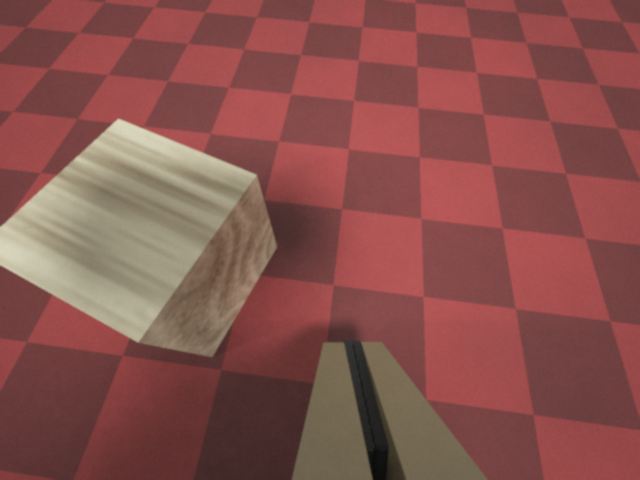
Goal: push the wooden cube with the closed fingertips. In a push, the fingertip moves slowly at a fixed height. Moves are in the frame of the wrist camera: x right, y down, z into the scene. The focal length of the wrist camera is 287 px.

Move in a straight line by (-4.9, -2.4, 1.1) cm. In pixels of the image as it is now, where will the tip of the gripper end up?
(188, 264)

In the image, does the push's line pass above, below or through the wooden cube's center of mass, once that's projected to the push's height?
Through it

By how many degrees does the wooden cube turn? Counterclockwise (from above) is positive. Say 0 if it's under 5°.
0
